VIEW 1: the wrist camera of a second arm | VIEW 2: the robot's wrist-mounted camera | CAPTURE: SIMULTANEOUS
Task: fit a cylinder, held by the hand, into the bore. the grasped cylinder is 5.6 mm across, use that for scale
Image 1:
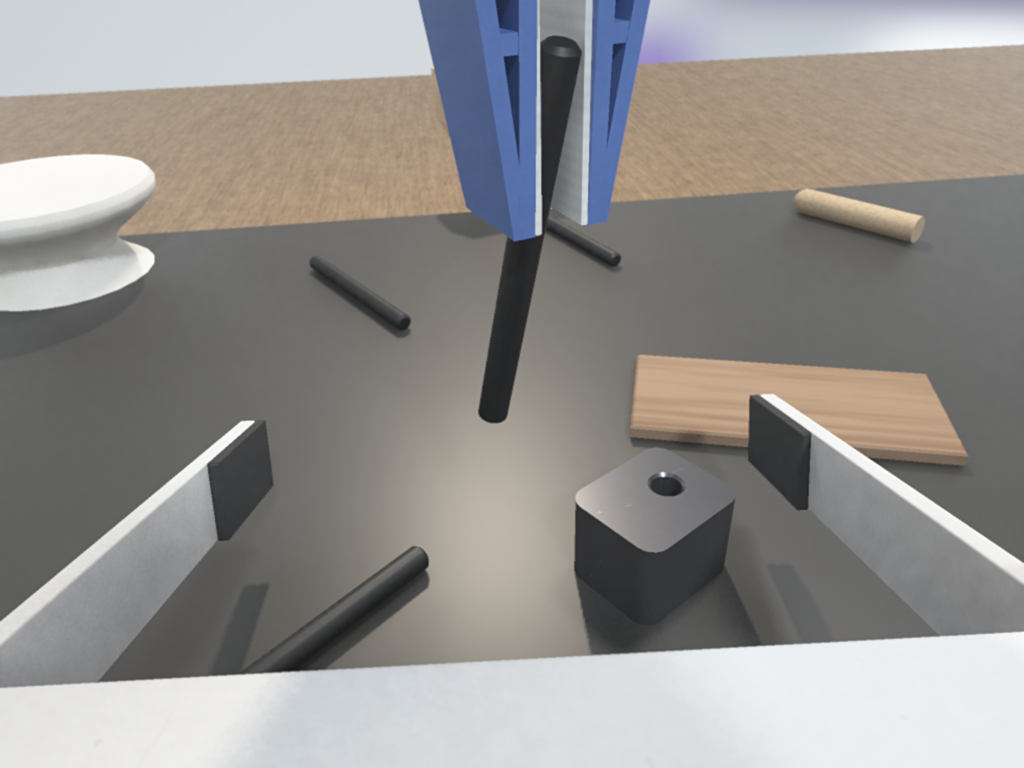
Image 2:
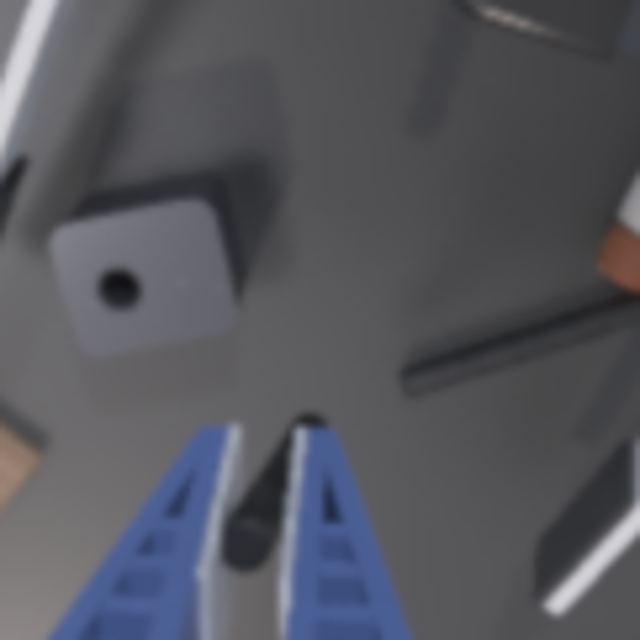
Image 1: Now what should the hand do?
Swing the cylinder's back end 11° left and 11° to the far side, pivoting on its tip. Move the cylinder 33.8 mm right and 4.2 mm to the far side. Then slide it straight in.
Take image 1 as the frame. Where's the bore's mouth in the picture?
(666, 484)
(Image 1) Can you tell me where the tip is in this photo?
(492, 415)
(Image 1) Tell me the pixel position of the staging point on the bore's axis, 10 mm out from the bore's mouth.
(670, 444)
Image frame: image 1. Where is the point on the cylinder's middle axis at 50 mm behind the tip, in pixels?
(537, 173)
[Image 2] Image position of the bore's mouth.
(119, 289)
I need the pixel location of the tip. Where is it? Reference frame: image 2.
(310, 429)
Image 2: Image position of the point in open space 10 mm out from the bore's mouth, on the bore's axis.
(107, 310)
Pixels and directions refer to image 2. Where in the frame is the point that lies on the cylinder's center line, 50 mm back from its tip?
(266, 505)
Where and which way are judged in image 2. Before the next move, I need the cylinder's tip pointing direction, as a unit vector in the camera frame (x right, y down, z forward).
[0.08, -0.09, 0.99]
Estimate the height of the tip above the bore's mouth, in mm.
18.4 mm
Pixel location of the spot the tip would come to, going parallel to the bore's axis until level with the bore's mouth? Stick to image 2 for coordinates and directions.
(314, 381)
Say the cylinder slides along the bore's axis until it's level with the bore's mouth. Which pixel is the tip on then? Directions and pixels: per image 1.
(496, 491)
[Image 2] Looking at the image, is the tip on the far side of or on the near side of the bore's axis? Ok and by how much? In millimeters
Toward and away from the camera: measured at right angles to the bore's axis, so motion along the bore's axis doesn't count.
Far side, 5.7 mm
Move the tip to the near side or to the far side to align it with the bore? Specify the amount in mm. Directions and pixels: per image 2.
Near side, 5.7 mm
